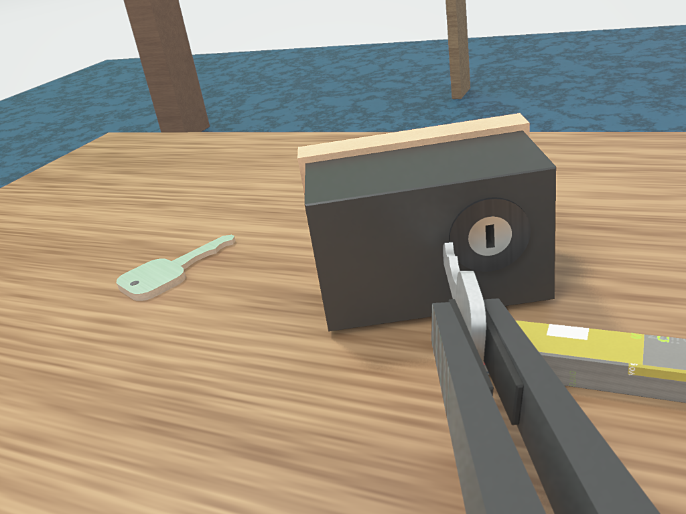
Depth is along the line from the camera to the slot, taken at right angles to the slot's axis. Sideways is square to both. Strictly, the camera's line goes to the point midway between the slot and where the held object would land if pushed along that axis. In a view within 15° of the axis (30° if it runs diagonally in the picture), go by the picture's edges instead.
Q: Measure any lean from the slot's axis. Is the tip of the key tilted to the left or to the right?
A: The tip is tilted to the right.
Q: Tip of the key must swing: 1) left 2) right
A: 1
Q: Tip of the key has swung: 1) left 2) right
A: 2
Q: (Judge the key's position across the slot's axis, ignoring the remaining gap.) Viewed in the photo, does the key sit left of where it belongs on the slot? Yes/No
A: Yes
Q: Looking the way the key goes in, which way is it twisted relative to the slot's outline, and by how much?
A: Clockwise, 6°
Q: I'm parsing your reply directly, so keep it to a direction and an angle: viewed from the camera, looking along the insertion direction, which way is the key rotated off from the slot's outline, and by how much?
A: clockwise 6°
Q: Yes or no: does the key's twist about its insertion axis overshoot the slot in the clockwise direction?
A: Yes
